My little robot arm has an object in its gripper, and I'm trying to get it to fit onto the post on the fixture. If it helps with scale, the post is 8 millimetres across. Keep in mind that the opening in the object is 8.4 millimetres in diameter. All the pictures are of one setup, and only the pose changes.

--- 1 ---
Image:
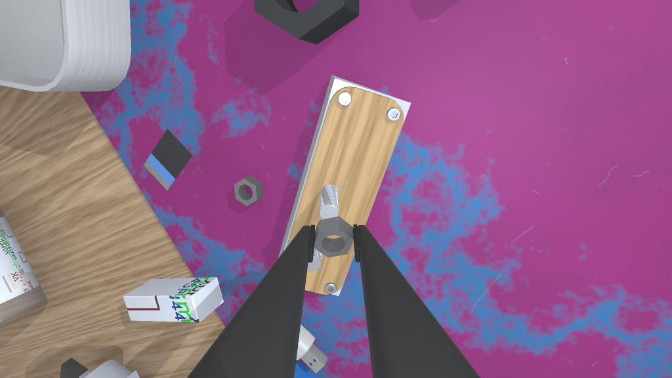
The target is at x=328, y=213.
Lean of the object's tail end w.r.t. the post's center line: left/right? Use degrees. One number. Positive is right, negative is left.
1
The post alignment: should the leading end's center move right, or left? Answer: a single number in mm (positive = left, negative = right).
1.8
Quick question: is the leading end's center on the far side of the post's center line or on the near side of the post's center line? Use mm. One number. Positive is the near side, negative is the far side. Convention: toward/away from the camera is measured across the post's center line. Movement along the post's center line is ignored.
-0.4
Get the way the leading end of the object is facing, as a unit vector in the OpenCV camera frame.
[-0.03, -0.59, 0.80]

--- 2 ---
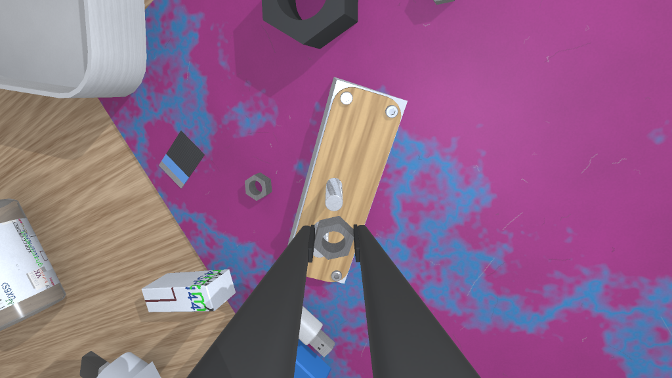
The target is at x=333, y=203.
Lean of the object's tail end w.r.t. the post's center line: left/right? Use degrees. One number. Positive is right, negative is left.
0
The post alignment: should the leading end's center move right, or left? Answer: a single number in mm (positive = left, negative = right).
0.0
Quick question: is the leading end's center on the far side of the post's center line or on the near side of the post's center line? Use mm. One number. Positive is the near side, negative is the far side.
0.0
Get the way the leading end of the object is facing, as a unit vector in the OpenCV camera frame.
[-0.01, -0.34, 0.94]

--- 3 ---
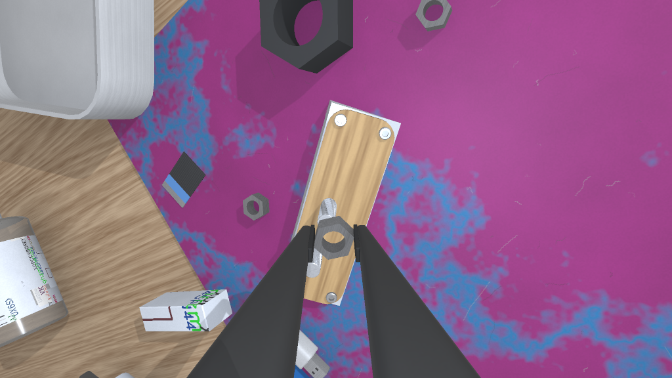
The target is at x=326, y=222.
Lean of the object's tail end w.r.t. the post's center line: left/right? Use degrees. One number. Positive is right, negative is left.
2
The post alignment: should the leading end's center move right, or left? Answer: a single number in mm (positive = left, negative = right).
3.5
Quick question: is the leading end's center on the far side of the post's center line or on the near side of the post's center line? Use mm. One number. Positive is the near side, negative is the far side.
7.3
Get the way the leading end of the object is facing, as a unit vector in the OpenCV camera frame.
[-0.01, -0.34, 0.94]

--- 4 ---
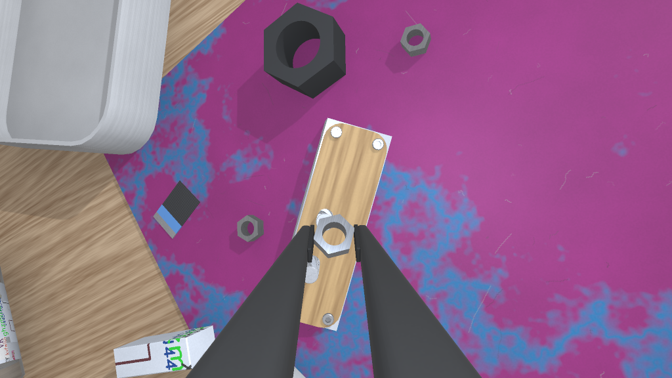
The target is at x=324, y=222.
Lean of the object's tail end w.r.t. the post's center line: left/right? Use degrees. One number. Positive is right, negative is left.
1
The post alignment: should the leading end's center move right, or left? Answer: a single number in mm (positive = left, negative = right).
3.7
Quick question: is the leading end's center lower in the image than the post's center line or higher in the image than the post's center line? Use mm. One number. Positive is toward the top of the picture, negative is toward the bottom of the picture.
-2.2
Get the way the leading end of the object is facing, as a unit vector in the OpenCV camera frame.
[-0.04, 0.41, 0.91]

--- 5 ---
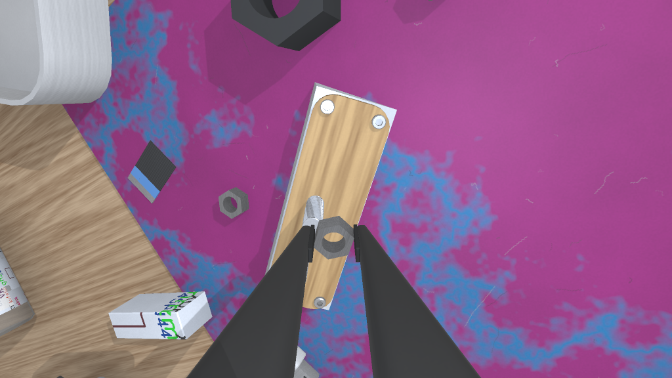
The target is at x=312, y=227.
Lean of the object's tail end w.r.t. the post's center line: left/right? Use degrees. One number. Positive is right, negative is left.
1
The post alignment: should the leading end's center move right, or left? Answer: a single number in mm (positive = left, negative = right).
8.1
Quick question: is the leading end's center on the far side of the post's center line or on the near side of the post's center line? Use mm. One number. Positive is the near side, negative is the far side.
1.7
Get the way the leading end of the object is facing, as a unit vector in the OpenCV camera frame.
[-0.02, -0.42, 0.91]

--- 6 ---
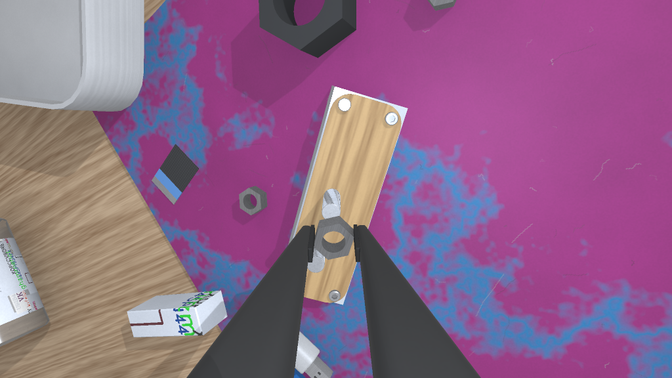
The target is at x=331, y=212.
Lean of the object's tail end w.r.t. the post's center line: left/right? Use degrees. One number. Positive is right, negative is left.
1
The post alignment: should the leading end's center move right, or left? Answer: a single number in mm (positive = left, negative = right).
1.3
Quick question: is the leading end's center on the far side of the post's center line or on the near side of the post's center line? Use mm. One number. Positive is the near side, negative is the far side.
-1.7
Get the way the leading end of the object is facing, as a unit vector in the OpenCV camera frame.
[-0.01, -0.34, 0.94]

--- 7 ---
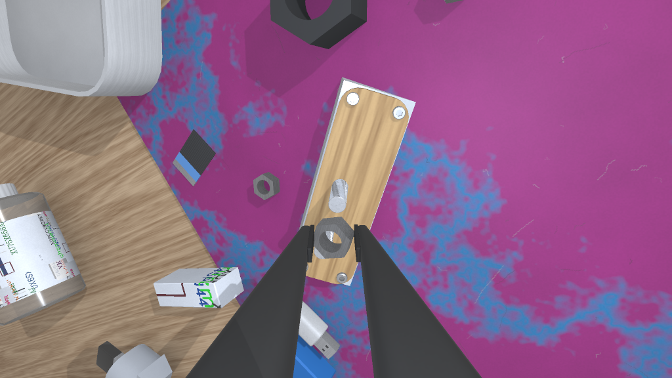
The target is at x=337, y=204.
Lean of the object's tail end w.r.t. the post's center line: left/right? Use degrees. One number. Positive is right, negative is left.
-15
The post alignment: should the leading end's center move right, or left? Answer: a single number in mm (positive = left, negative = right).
1.3
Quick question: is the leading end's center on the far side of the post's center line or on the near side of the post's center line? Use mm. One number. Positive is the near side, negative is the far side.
0.2
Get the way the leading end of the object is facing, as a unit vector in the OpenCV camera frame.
[0.31, -0.32, 0.89]

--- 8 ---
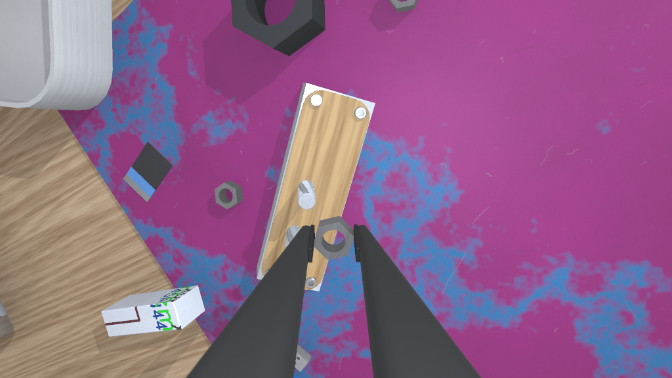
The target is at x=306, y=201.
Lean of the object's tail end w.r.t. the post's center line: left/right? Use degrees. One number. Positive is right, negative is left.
-7
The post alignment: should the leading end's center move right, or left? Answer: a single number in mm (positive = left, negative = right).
9.1
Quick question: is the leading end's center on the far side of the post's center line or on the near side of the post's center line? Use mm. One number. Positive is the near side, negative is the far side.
-4.7
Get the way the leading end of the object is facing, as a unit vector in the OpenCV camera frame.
[0.03, -0.25, 0.97]
